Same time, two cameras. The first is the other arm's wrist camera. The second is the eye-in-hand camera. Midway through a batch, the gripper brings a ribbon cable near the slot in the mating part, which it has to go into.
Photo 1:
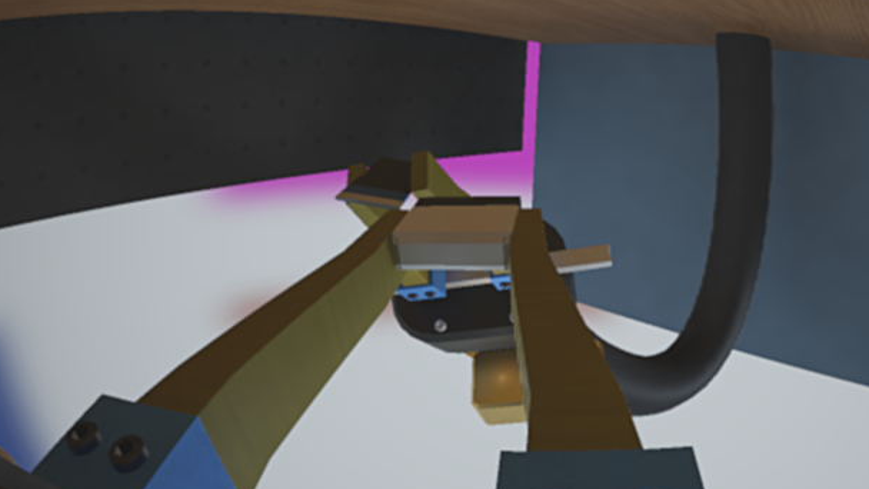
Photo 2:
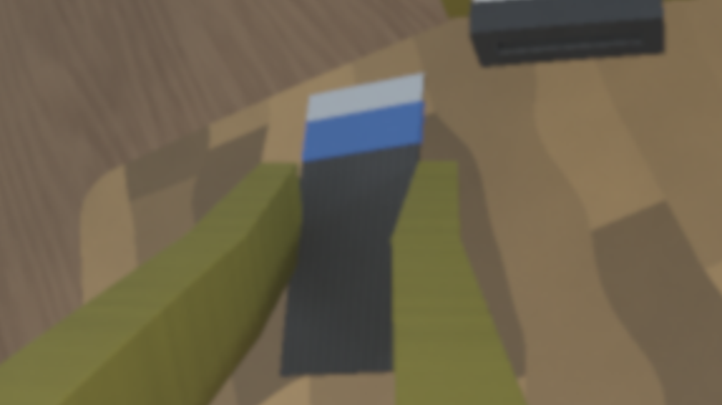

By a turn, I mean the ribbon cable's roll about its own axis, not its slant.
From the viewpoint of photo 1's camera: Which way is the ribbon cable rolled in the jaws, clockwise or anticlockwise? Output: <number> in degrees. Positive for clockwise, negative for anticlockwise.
19
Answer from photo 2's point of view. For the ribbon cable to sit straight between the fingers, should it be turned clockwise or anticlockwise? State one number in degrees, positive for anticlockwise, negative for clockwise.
-19
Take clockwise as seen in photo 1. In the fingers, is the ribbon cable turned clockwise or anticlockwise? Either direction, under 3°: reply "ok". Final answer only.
clockwise
